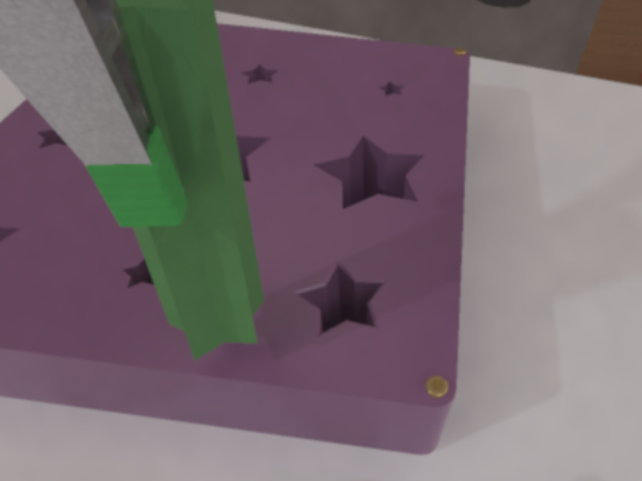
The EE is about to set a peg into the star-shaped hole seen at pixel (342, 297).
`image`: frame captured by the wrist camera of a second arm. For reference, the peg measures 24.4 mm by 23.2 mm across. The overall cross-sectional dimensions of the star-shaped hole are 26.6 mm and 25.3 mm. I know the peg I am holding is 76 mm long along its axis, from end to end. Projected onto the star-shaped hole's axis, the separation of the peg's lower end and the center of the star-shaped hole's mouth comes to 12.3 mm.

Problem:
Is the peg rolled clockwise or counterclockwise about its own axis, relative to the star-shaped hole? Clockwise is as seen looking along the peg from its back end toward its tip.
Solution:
Counterclockwise
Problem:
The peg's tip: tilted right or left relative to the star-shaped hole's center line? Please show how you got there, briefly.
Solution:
Tip at (220, 322)
50 mm back along its center line: (173, 147)
If it were straight, that would be at (154, 172)
The difference has a component of 19.4 px right
At about 5.75 px/mm, that's 19.4 / 5.75 = 3.4 mm
Its back end leans asin(3.4 / 50) = 4° that way, so its tip points left
Answer: Left
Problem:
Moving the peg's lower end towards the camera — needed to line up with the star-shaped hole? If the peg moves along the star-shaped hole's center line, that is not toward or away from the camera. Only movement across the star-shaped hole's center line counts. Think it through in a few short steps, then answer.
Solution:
Tip at (220, 322), star-shaped hole at (342, 297)
Gap along the axis ≈ 12.3 mm
Pushed straight in, it lands at (230, 346)
Its miss has a component of 20.0 px towards the camera
Scale that way ≈ 2.82 px/mm
Offset = 20.0 / 2.82 = 7.1 mm
Answer: No
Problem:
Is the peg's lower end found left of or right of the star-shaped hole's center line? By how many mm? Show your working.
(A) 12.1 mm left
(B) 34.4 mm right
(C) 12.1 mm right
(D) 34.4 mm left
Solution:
Tip at (220, 322), star-shaped hole at (342, 297)
Gap along the axis ≈ 12.3 mm
Pushed straight in, it lands at (230, 346)
Its miss has a component of 119.7 px left
Scale that way ≈ 3.48 px/mm
Offset = 119.7 / 3.48 = 34.4 mm
Answer: D
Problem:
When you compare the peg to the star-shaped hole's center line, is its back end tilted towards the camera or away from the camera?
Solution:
Away
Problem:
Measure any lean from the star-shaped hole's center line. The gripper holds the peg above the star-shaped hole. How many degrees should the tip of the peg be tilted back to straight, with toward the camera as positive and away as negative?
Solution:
-9°
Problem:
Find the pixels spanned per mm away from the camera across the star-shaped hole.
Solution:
2.7
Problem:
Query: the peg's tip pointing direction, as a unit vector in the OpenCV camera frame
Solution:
[-0.06, 0.75, 0.66]
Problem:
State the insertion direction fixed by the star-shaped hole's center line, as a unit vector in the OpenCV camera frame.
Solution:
[-0.05, 0.63, 0.78]
